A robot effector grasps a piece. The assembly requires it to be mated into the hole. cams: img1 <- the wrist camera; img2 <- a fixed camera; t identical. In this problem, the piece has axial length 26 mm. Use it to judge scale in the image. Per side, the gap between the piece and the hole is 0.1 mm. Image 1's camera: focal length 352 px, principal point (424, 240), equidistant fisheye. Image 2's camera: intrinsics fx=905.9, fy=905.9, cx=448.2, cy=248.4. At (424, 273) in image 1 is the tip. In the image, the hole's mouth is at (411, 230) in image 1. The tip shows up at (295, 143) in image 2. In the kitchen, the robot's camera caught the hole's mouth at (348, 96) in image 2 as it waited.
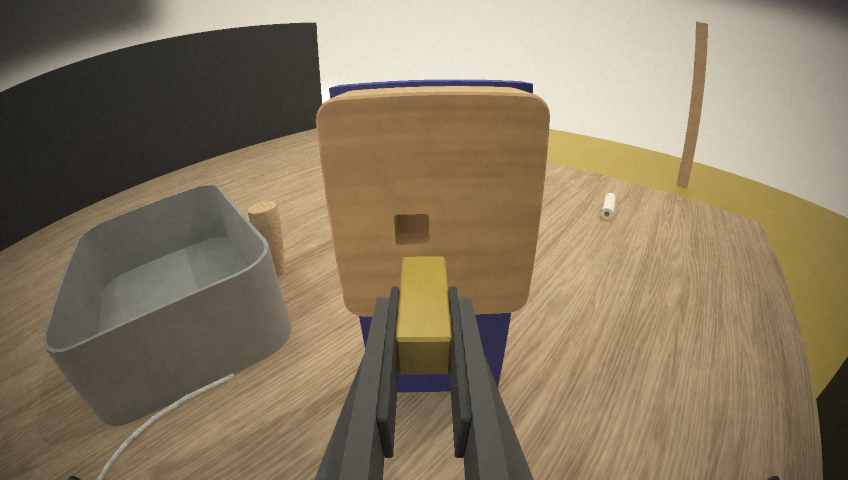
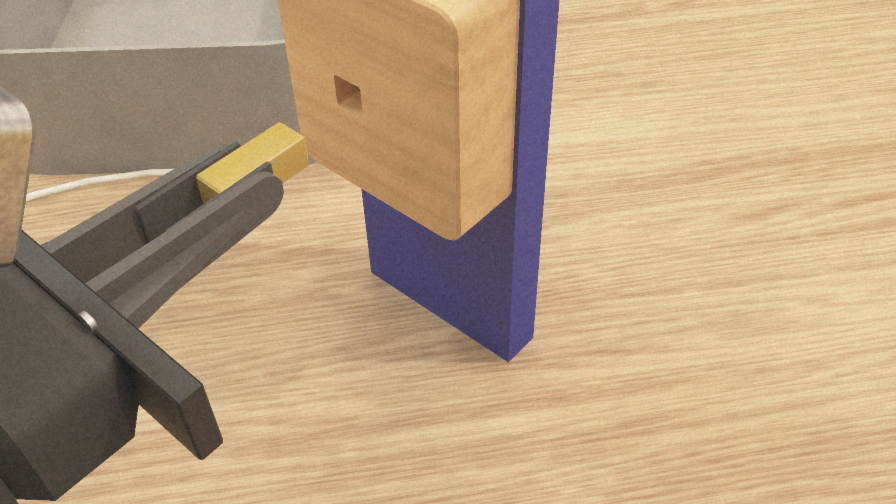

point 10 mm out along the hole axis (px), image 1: (410, 247)
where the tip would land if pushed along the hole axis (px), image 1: (424, 229)
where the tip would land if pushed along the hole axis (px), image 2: (357, 101)
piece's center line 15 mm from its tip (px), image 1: (424, 316)
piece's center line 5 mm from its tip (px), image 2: (279, 153)
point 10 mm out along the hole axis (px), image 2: (320, 114)
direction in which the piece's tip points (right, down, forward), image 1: [0.00, -0.48, 0.88]

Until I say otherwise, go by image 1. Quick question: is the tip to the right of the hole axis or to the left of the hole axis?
right

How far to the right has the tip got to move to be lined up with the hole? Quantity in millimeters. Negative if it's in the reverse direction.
-3

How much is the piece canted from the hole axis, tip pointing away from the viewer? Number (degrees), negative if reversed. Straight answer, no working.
0.0
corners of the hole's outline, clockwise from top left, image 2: (333, 73), (360, 88), (363, 118), (337, 104)
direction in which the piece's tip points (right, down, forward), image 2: [0.65, -0.55, 0.52]
